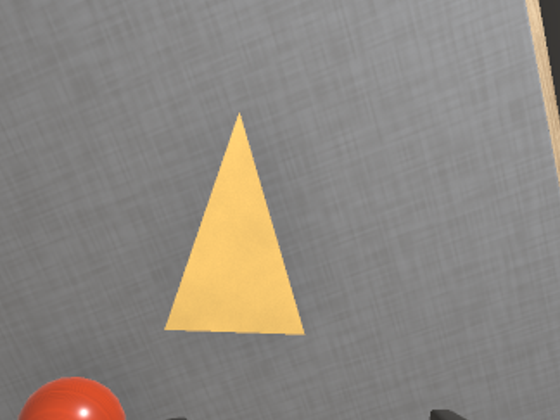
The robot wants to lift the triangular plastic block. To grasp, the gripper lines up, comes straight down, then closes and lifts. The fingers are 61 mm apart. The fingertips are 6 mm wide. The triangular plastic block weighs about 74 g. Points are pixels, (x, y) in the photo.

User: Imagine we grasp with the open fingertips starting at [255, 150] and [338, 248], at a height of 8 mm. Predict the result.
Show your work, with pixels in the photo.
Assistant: Way in: a finger hits the triangular plastic block at [248, 142].
Answer: A finger hits the triangular plastic block on the way in.
